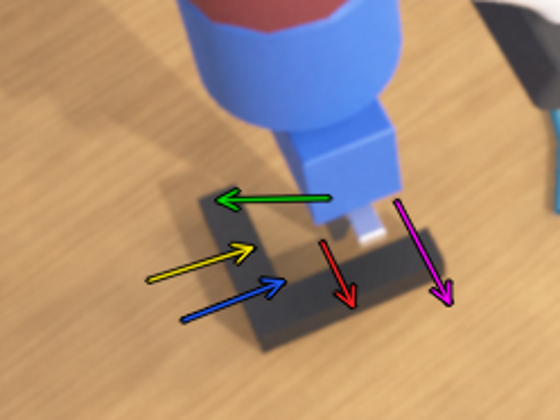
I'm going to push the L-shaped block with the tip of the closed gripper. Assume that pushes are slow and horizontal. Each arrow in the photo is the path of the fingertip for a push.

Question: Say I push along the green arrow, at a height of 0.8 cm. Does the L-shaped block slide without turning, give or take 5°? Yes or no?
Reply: No
